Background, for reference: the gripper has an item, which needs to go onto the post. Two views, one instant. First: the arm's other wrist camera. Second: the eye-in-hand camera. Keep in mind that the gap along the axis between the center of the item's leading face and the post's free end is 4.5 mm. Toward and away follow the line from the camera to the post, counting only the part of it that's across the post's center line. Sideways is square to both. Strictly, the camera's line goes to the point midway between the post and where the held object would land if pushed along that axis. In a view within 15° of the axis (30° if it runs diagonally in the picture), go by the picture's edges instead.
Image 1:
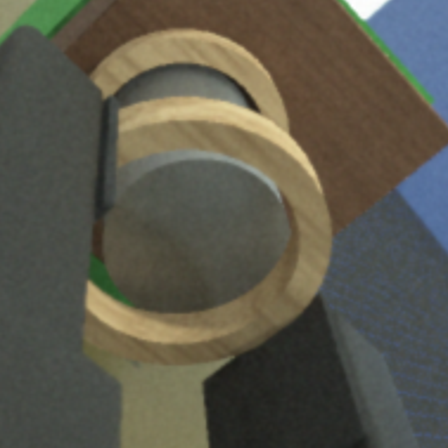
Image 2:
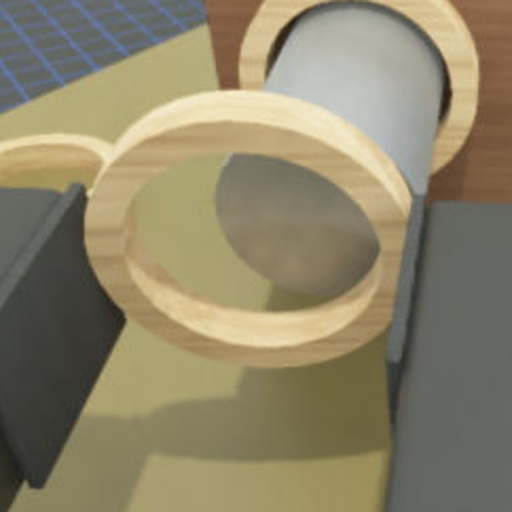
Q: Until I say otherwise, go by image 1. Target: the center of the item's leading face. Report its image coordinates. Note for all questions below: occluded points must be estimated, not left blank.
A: [179, 226]
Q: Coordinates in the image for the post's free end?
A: [196, 245]
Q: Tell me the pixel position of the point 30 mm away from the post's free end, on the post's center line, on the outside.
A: [218, 383]
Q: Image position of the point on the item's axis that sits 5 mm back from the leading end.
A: [181, 249]
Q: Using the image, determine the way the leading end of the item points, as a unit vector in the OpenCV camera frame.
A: [-0.02, -0.56, 0.83]
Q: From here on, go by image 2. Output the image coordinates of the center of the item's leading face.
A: [261, 225]
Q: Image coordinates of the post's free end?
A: [318, 217]
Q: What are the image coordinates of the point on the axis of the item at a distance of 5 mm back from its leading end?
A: [255, 253]
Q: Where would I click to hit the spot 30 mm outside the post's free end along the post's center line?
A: [262, 393]
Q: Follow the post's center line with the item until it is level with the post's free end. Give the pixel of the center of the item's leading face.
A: [270, 203]
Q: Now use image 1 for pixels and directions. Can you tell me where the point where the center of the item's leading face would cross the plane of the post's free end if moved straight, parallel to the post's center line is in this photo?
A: [176, 209]
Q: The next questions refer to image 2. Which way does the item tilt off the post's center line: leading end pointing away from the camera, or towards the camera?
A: towards
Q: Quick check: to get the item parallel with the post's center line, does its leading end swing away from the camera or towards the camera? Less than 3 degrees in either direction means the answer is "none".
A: none
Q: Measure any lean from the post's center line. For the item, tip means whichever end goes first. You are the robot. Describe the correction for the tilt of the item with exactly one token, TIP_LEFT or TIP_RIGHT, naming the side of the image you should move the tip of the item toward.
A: TIP_RIGHT
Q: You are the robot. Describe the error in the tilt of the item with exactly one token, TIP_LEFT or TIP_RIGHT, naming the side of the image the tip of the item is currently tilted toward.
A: TIP_LEFT
